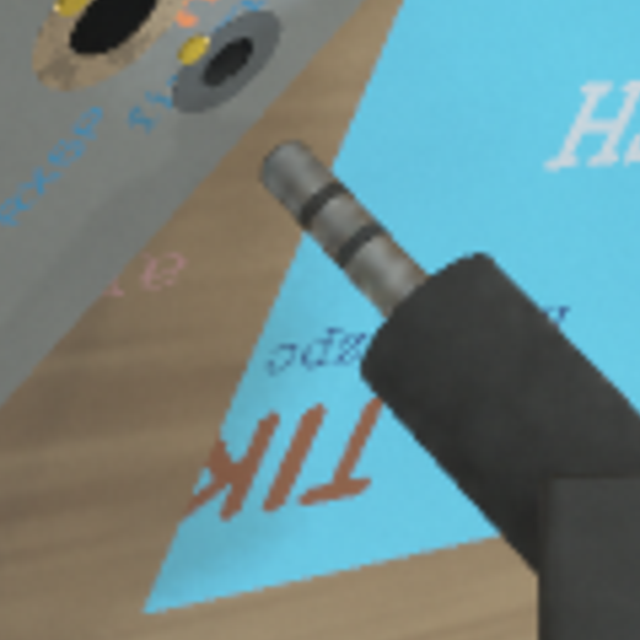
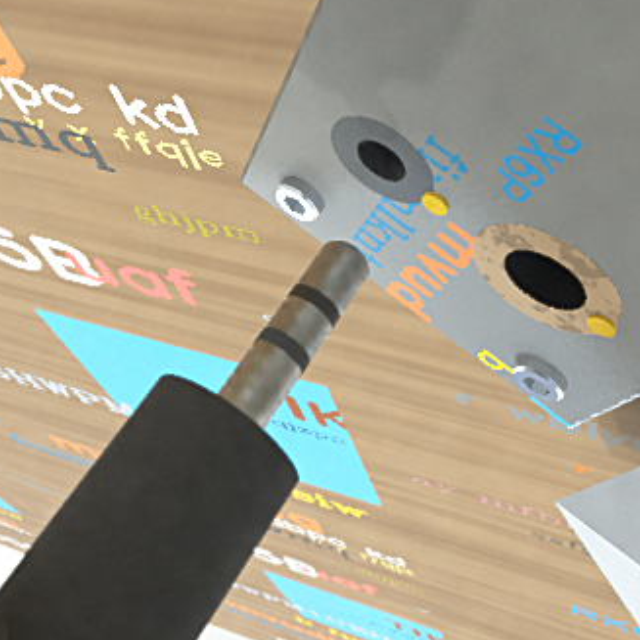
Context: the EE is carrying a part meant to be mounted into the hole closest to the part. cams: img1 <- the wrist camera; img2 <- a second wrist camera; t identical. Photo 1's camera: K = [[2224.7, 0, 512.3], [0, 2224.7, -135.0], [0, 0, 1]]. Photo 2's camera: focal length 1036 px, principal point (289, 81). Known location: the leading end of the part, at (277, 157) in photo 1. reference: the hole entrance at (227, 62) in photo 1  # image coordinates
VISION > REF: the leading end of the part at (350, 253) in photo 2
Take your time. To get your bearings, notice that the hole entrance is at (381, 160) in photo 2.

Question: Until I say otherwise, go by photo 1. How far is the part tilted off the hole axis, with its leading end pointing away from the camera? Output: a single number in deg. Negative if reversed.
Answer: 1
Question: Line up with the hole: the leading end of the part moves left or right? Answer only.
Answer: right
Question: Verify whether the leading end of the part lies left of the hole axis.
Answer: yes
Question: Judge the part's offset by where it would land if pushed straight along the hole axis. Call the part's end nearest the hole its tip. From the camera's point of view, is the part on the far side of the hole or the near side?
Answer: The near side
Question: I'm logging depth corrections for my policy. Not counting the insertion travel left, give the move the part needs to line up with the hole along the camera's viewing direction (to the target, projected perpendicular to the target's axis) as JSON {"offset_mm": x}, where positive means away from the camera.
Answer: {"offset_mm": 1.7}
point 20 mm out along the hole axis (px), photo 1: (433, 284)
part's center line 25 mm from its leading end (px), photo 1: (556, 457)
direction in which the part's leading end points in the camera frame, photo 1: [-0.66, -0.61, 0.44]
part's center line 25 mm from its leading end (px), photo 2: (107, 602)
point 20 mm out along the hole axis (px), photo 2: (213, 386)
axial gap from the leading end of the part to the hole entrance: 7.9 mm
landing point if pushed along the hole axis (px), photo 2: (410, 170)
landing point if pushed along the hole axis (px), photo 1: (198, 71)
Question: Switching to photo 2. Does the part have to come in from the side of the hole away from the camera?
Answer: No
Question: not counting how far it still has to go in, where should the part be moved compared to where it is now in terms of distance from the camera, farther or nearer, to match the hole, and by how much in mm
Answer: farther, 1.2 mm
